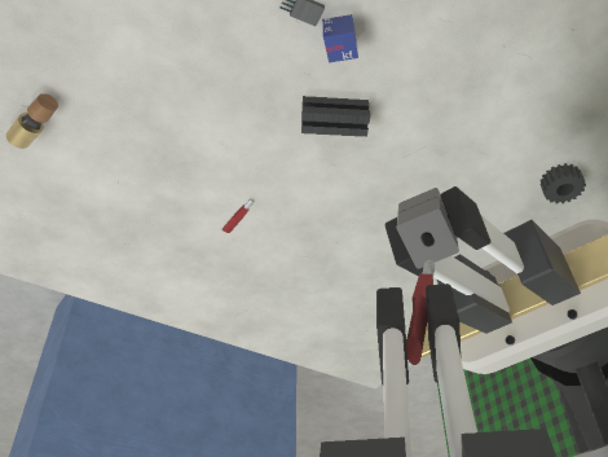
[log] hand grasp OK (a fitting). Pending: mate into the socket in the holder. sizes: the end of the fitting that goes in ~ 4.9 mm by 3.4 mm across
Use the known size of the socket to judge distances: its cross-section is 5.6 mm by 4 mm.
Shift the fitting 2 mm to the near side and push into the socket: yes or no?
No. Tilt the fitting's back end 6.0° right, pivoting on its tip. Turn it 21.1° counterclockwise, as seen from its back end. Then make that move, and push it straight in.
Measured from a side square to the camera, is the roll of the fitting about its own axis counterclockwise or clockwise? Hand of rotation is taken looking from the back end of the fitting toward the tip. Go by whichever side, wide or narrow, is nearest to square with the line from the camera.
Counterclockwise
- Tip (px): x=429, y=266
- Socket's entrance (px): x=427, y=239
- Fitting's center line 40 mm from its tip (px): x=416, y=333
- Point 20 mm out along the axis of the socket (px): x=429, y=264
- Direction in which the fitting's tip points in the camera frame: [0.17, -0.35, 0.92]
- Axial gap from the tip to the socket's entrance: 17 mm
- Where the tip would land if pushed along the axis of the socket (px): x=428, y=245
